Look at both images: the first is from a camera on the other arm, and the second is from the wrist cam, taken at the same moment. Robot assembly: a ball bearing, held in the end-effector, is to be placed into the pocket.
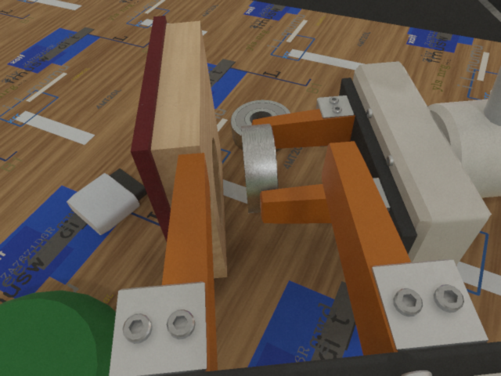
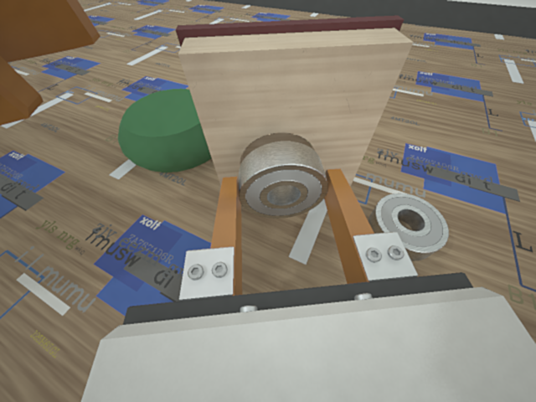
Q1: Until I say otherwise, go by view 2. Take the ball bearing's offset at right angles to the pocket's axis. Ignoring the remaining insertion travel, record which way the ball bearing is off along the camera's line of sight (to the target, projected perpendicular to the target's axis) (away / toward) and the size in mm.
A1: Toward, 7.2 mm
